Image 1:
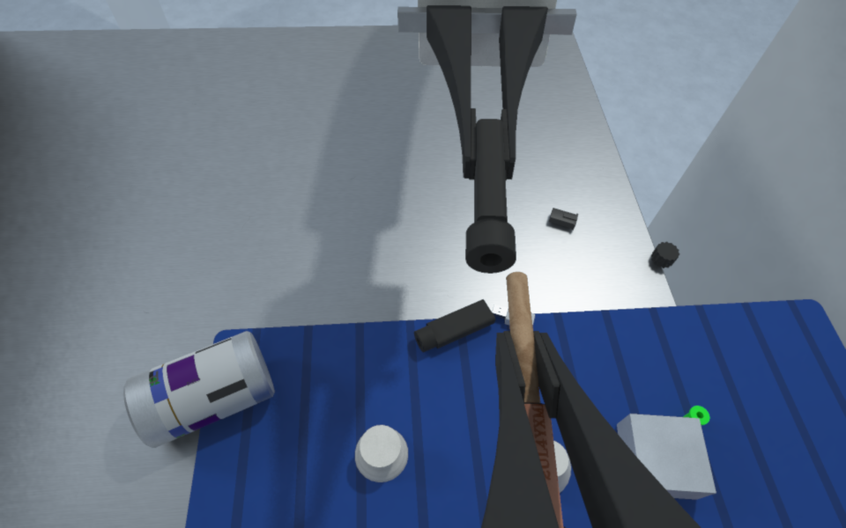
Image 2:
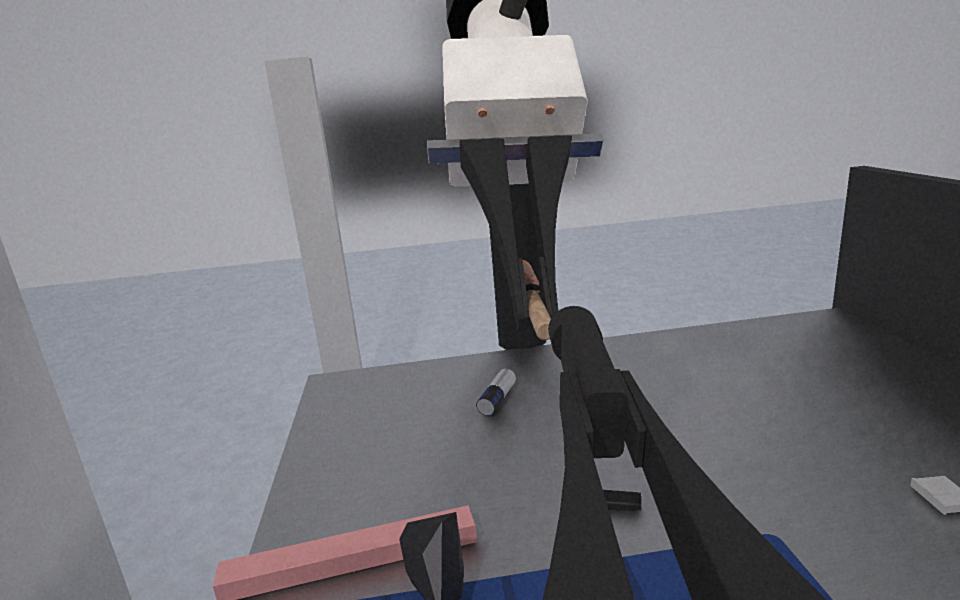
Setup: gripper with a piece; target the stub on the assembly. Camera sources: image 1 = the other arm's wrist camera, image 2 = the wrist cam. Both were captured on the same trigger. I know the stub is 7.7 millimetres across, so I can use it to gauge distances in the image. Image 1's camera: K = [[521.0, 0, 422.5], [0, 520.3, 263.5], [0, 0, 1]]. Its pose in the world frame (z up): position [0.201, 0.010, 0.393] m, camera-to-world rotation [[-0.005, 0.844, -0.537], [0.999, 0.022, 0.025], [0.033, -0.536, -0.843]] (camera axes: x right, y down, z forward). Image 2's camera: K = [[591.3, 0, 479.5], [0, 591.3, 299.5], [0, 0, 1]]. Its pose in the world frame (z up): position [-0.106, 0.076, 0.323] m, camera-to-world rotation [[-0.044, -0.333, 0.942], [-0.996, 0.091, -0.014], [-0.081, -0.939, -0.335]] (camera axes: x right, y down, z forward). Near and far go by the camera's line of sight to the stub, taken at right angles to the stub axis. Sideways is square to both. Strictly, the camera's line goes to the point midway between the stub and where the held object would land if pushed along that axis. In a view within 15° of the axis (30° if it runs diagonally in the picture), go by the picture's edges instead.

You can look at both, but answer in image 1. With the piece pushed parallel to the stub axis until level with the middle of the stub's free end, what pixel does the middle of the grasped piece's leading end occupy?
x=491, y=272

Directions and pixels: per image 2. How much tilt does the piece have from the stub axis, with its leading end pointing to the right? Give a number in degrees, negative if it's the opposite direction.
+5

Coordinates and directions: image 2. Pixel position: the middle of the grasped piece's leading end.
x=572, y=327

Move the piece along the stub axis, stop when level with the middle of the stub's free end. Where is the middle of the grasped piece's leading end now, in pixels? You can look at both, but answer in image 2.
x=570, y=323

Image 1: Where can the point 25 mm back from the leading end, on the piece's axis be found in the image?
x=489, y=207

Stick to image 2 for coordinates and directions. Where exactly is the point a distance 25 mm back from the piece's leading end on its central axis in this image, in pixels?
x=583, y=359

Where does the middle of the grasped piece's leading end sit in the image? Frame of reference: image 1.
x=490, y=259

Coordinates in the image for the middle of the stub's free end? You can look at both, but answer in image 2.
x=546, y=331

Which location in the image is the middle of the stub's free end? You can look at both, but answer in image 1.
x=516, y=275

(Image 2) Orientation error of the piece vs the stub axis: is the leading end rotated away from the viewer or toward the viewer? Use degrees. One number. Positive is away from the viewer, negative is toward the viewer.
-4

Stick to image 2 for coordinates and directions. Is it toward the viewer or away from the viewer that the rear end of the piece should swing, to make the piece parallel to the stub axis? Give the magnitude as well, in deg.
toward, 4°

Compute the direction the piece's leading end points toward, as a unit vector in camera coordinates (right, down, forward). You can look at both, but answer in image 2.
[0.00, -0.37, 0.93]

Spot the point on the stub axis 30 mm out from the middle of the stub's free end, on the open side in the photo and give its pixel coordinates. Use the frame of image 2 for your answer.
x=559, y=361

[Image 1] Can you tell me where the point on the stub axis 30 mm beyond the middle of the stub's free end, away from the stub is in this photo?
x=510, y=207

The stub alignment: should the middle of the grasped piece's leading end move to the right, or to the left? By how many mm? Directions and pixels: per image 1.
right, 8.7 mm

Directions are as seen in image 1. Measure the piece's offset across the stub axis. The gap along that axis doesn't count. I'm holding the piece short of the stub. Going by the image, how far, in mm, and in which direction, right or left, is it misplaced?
8.7 mm, left

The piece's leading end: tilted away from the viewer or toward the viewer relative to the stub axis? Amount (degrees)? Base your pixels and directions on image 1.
toward, 6°

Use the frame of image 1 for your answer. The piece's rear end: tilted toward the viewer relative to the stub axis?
no
